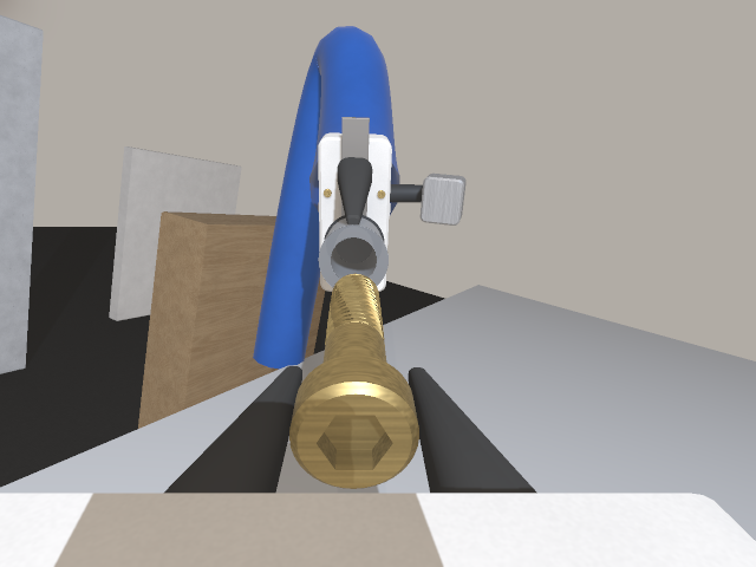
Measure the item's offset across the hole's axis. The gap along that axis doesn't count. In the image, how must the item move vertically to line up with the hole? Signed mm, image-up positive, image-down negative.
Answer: +10.6 mm
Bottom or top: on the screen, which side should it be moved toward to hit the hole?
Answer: top
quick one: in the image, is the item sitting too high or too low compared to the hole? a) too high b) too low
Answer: b
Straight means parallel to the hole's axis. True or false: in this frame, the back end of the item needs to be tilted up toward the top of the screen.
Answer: True
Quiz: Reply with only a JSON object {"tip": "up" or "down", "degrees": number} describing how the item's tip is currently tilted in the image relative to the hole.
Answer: {"tip": "up", "degrees": 8.7}
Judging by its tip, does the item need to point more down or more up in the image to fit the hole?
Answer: down
